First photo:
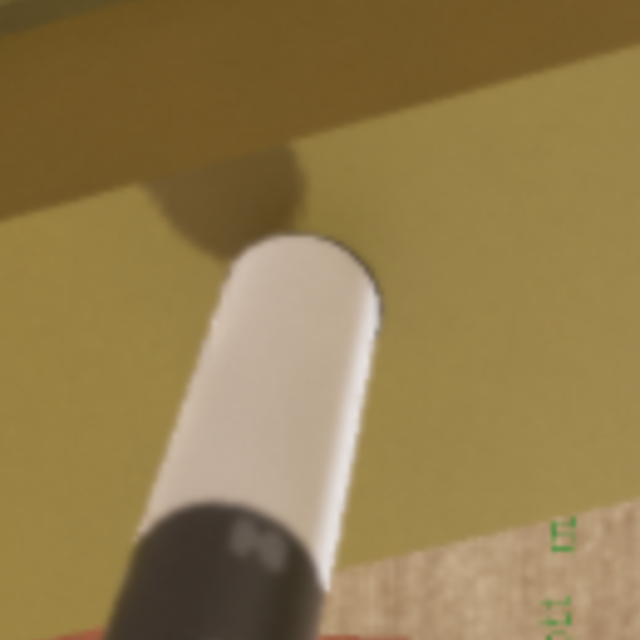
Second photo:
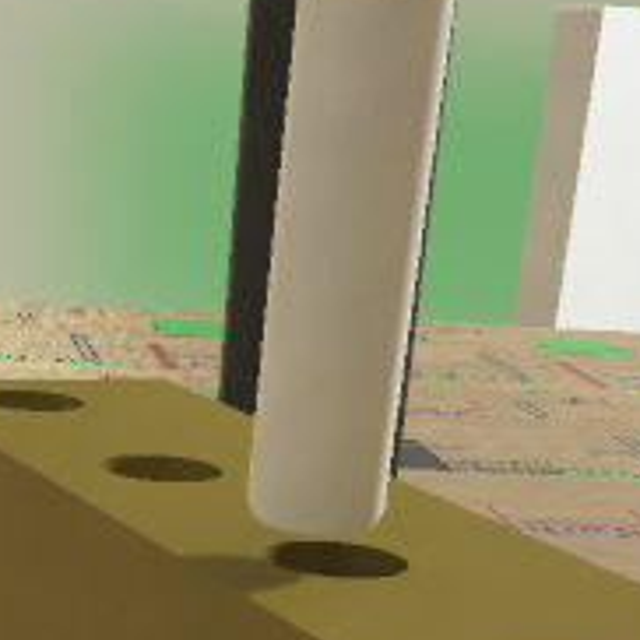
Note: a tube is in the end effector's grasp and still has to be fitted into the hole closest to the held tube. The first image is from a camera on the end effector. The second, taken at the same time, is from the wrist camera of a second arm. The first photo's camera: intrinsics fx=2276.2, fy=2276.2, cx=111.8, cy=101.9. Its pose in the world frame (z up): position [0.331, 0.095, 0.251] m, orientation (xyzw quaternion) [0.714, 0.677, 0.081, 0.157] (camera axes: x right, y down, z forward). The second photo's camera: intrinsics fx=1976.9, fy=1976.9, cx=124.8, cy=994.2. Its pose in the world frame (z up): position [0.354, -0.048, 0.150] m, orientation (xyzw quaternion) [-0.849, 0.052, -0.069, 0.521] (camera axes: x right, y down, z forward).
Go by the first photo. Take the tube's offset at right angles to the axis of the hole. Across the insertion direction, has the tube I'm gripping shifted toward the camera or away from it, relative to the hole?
It has shifted toward the camera.
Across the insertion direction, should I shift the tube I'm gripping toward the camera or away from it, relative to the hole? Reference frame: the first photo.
I should shift it away from the camera.
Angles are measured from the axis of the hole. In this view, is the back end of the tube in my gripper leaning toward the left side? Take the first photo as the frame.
Yes
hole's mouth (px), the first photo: (300,308)
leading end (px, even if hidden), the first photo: (301,300)
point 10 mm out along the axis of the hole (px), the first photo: (297,376)
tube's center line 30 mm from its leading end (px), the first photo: (238,538)
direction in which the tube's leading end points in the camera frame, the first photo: [0.18, -0.33, 0.93]
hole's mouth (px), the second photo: (335,559)
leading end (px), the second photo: (313,516)
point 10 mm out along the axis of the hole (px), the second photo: (351,418)
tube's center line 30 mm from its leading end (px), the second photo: (368,59)
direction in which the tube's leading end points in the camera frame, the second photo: [-0.07, 0.85, 0.52]
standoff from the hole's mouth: 3.1 mm
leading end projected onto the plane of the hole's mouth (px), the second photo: (309,558)
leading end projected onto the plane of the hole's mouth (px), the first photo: (302,281)
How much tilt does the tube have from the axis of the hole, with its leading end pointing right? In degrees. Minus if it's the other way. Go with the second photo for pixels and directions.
-1
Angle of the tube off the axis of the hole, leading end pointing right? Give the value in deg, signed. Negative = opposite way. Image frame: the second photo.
-1
